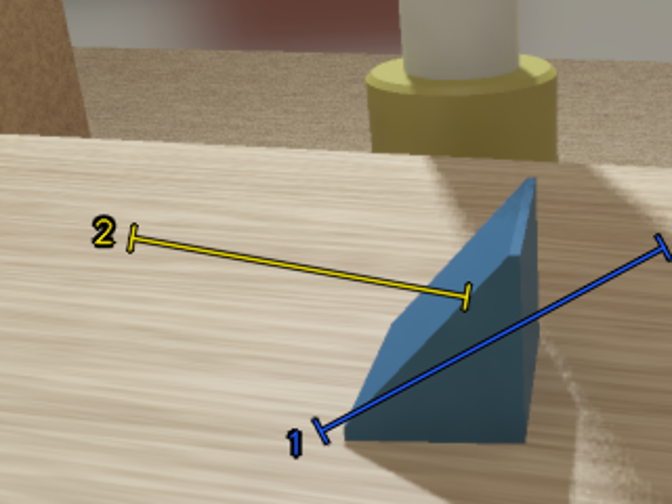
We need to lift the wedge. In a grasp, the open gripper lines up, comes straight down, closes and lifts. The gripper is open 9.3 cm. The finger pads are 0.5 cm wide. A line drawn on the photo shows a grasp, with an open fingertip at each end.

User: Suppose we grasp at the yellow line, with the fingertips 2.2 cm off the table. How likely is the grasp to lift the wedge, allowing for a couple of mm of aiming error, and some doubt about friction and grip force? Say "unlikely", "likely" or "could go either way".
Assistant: unlikely
